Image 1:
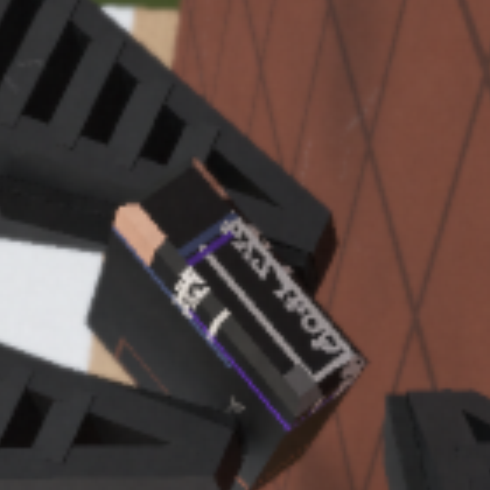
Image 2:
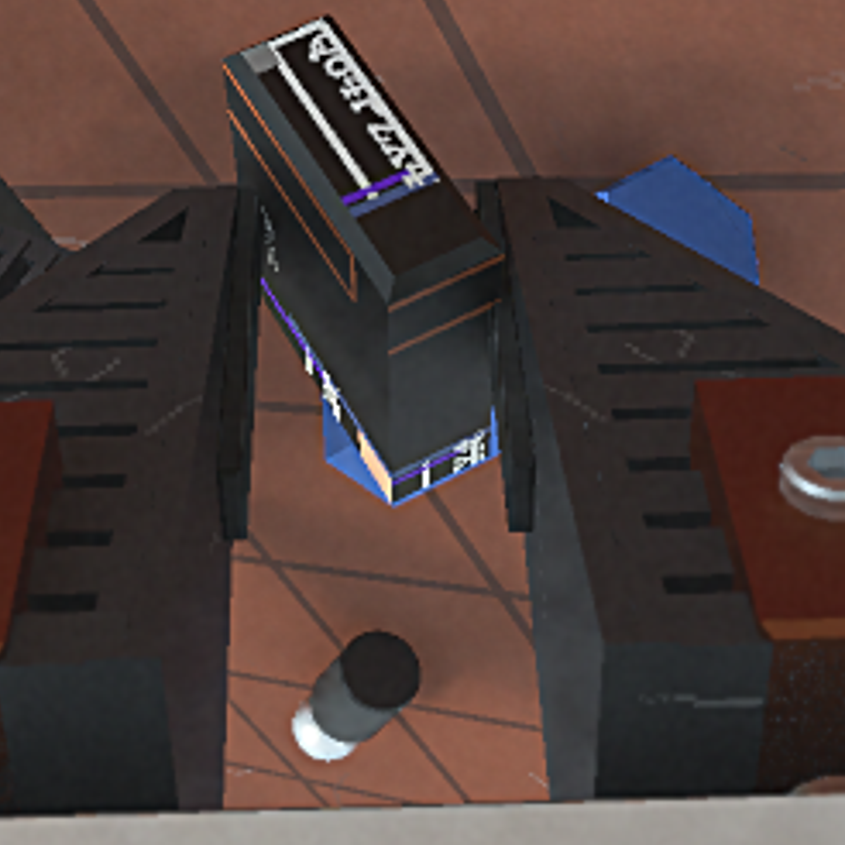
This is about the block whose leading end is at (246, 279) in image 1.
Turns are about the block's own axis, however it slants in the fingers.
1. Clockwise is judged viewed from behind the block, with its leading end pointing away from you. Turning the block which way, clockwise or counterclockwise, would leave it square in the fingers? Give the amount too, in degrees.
clockwise, 27°
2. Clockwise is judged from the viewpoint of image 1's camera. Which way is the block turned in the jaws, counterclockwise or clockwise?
clockwise
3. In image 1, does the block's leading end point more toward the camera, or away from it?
toward
